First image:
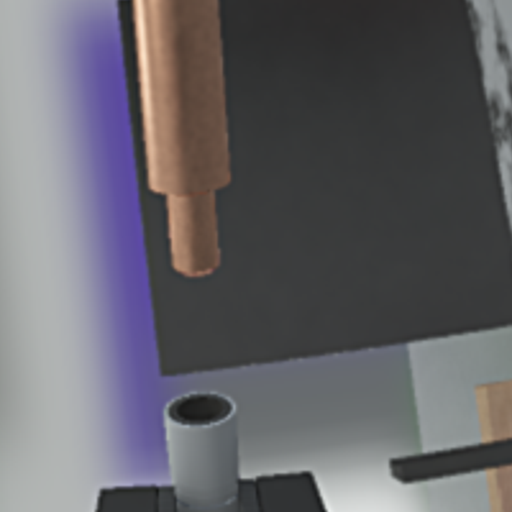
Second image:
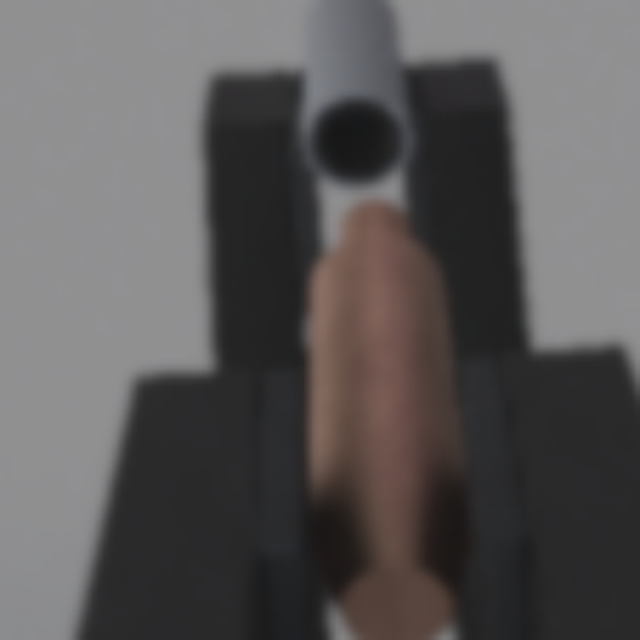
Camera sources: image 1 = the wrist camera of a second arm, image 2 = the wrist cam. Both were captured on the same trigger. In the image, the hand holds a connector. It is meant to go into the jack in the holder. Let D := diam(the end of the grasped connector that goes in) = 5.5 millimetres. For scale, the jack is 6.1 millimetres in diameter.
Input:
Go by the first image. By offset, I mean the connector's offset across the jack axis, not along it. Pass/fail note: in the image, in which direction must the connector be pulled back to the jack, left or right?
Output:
Left

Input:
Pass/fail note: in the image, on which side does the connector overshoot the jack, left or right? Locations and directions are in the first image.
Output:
Right
